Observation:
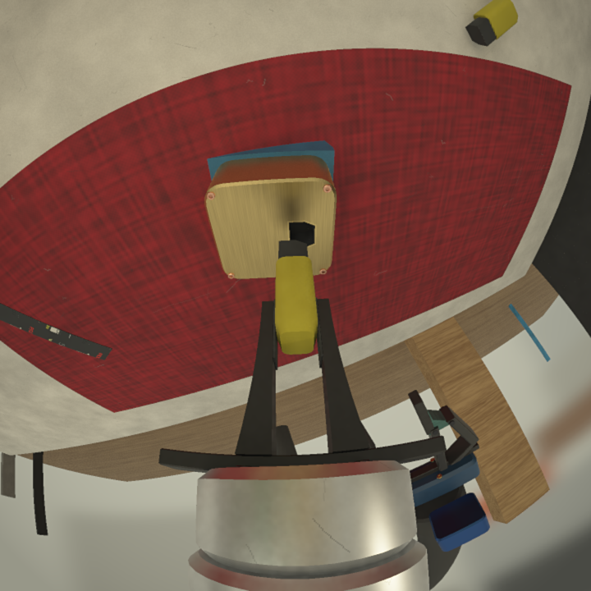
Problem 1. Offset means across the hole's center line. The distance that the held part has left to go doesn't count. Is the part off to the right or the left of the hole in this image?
The left
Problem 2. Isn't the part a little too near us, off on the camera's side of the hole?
Yes
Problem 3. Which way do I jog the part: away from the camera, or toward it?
away
